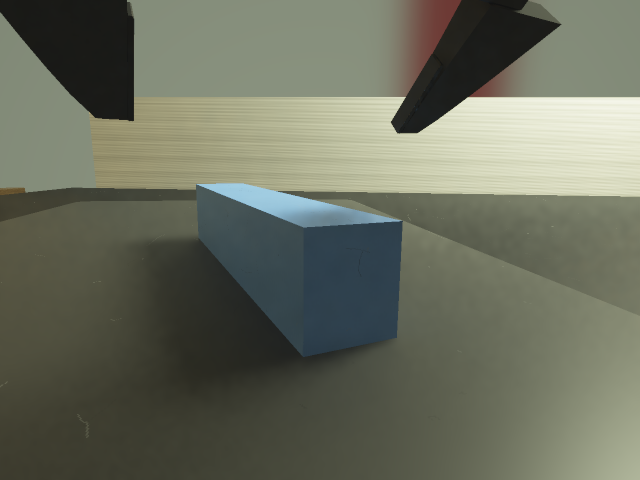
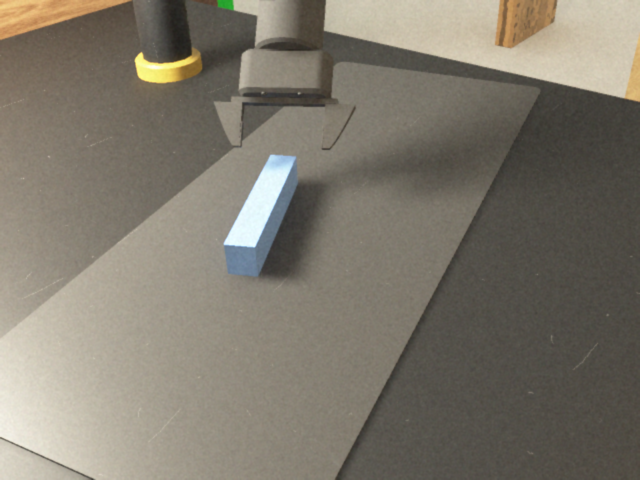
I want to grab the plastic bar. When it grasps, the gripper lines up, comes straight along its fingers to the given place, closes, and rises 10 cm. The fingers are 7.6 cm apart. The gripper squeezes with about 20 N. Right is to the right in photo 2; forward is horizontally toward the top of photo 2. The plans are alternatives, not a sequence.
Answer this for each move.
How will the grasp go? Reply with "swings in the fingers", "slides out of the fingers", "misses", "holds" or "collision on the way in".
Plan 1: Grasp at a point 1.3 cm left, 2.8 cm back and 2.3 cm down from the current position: slides out of the fingers
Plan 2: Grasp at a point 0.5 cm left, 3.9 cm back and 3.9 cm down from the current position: holds
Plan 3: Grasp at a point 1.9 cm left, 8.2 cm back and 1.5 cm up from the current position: misses
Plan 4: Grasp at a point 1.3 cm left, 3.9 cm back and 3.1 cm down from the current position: holds
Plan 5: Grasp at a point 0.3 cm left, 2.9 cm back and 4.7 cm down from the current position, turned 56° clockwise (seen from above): collision on the way in
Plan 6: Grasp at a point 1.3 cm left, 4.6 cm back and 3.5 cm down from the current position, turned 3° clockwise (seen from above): holds
